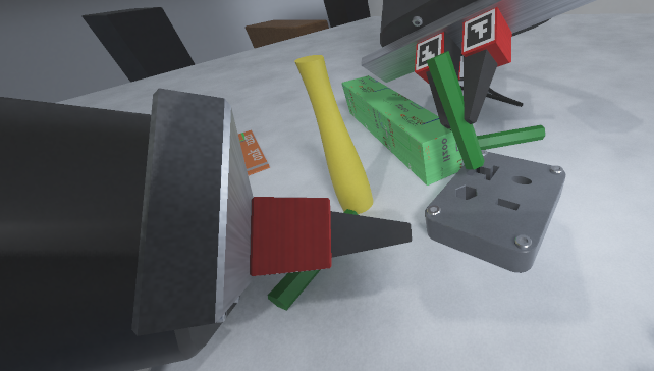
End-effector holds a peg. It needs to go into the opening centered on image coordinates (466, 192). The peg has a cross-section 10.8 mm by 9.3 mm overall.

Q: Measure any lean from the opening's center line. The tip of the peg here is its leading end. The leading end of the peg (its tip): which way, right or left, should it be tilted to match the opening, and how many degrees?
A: Left, 18°

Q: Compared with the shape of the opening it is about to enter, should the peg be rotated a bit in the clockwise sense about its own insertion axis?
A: No

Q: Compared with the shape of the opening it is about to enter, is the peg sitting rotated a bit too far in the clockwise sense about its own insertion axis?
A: Yes

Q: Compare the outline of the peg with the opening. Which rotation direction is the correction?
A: Counterclockwise

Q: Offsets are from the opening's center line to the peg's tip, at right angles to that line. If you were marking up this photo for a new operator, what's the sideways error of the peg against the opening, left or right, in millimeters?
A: Right, 4.6 mm

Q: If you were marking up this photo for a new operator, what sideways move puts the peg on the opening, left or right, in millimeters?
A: Left, 4.6 mm

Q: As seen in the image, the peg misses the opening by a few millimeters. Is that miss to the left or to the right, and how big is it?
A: To the right, 4.6 mm

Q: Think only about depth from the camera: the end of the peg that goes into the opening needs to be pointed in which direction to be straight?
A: Away from the camera

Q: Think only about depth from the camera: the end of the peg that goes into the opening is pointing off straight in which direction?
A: Toward the camera

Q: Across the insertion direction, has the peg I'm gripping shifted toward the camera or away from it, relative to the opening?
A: It has shifted away from the camera.
